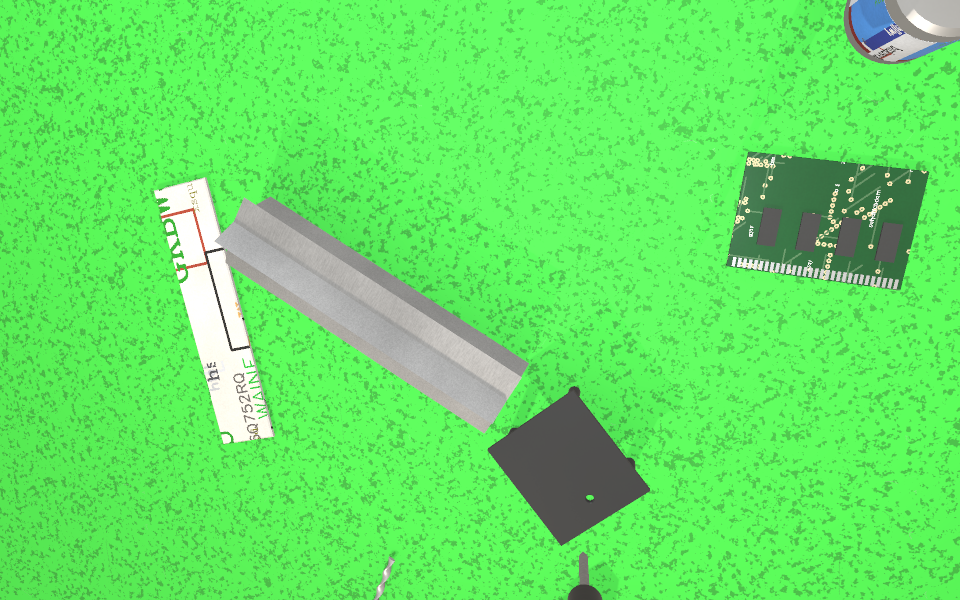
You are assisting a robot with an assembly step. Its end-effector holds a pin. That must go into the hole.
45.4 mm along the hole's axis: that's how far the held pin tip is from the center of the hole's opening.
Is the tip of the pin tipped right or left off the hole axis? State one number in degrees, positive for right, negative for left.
-3
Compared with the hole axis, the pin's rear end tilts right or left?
Right
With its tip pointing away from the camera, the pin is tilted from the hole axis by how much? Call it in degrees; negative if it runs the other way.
9
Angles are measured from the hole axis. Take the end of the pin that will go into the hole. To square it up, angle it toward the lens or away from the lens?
Toward the lens
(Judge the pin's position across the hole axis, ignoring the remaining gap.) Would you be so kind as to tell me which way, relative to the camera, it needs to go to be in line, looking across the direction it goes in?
Away from the camera
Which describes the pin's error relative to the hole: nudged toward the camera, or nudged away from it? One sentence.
It's nudged toward the camera.
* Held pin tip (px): (583, 552)
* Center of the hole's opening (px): (589, 499)
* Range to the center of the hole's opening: 28.1 cm
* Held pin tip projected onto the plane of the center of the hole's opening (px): (589, 491)
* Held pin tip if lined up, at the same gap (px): (583, 560)
